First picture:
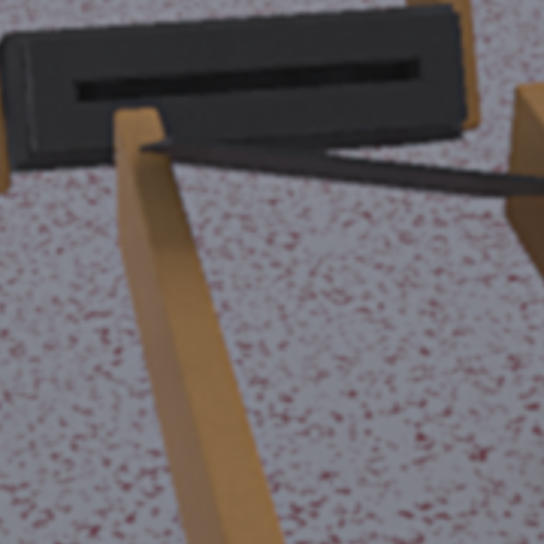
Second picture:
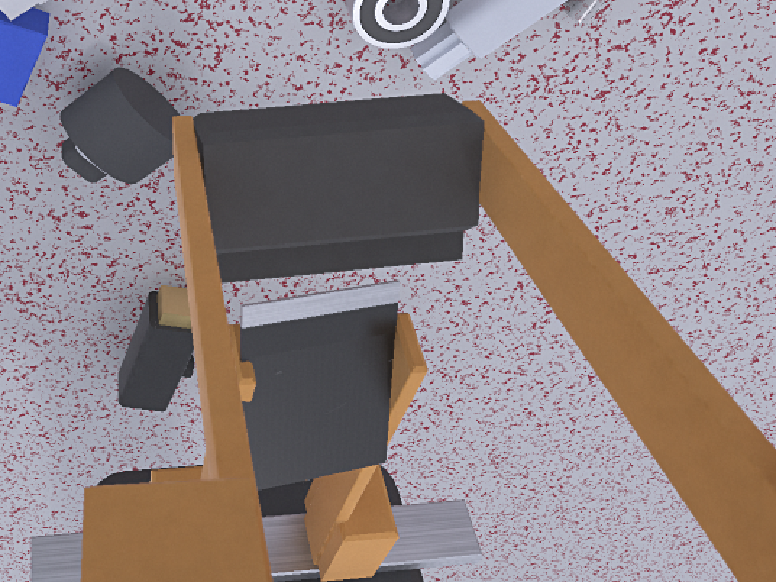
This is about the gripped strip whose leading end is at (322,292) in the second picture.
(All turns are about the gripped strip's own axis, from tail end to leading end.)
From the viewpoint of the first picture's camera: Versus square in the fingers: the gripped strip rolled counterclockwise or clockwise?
clockwise
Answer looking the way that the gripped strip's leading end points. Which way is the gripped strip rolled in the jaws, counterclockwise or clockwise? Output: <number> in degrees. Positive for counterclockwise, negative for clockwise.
-10
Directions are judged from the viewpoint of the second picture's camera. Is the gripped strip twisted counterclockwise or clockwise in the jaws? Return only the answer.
counterclockwise
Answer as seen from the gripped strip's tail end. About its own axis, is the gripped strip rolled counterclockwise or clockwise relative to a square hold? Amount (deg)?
clockwise, 10 degrees
